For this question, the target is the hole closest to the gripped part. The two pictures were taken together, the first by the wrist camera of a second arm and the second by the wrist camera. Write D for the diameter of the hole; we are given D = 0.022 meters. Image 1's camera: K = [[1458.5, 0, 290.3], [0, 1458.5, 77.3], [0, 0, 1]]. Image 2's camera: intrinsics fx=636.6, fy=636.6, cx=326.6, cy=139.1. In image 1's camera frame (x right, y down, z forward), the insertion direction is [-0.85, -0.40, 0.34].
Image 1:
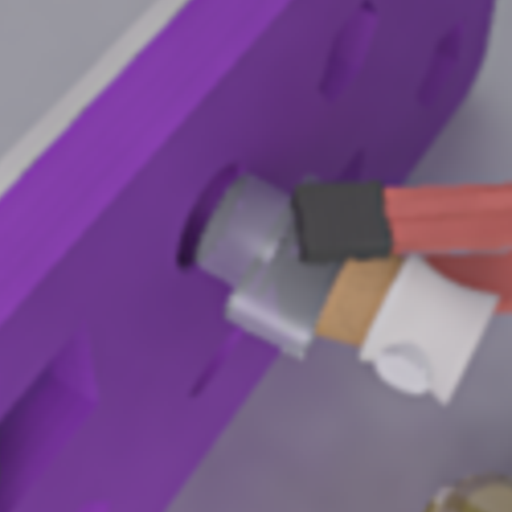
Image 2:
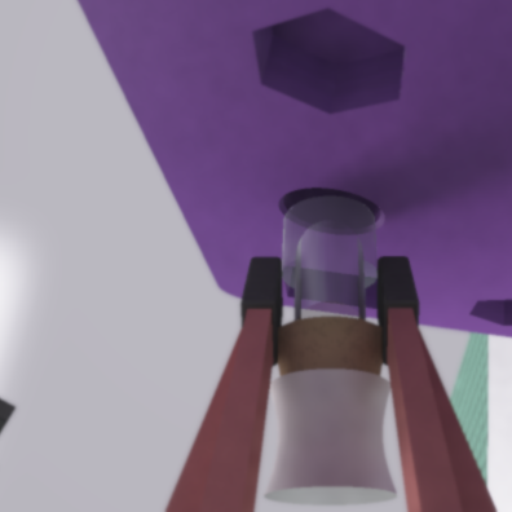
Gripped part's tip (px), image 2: (329, 218)
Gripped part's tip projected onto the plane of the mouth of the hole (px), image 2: (330, 211)
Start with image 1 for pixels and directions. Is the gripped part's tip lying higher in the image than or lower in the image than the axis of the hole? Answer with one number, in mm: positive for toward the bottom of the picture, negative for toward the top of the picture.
-0.7
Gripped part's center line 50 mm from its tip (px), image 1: (452, 339)
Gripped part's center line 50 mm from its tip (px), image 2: (330, 470)
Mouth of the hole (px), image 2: (331, 212)
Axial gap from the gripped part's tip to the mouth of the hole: 1.7 mm
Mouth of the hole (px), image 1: (212, 218)
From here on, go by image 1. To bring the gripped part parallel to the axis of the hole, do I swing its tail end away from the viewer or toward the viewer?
Toward
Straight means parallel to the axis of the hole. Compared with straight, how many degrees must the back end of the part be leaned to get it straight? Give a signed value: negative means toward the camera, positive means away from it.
-10°
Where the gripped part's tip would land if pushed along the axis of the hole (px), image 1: (214, 215)
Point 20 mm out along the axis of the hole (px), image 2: (318, 300)
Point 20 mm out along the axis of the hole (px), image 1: (299, 263)
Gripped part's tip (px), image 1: (221, 218)
